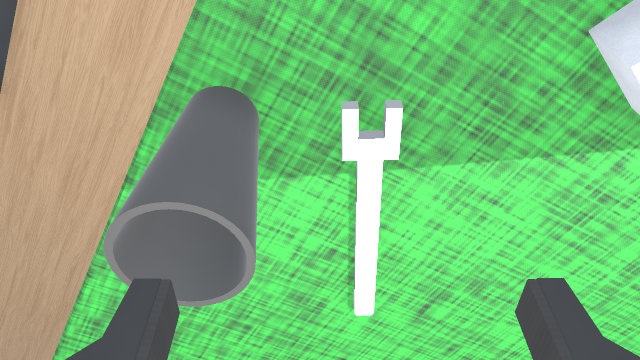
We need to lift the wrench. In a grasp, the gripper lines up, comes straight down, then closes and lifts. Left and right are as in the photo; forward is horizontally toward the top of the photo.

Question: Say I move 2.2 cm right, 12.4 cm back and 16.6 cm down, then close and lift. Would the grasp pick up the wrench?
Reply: Yes
